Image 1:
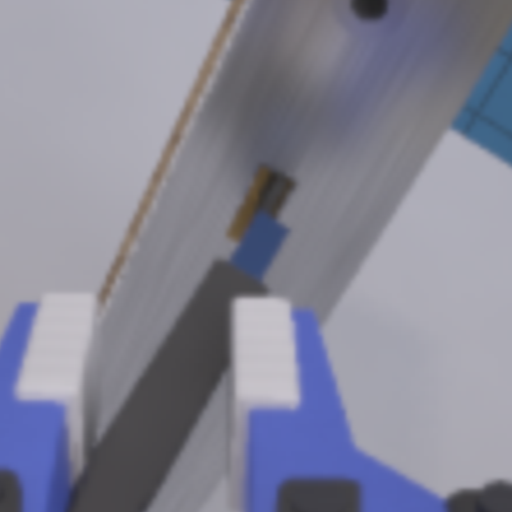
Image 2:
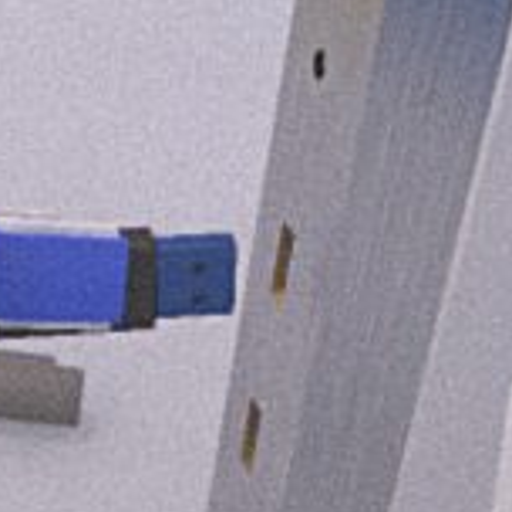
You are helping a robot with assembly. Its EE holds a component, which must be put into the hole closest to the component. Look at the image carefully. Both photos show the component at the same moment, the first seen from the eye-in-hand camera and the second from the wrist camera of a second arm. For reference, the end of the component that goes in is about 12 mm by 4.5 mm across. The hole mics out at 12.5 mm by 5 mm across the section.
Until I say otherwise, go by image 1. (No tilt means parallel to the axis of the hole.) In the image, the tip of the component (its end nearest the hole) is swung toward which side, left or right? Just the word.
right

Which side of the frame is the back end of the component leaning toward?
Left

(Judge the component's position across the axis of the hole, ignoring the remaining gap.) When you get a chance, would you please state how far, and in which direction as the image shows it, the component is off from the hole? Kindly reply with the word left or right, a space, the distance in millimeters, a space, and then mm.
right 1.0 mm

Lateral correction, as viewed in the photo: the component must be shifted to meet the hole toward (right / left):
Left

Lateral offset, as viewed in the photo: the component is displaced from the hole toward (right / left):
Right

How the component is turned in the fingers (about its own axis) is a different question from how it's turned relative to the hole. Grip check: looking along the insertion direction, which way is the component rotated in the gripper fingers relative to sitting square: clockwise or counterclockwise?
Clockwise

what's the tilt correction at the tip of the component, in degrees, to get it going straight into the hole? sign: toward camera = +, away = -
-5°
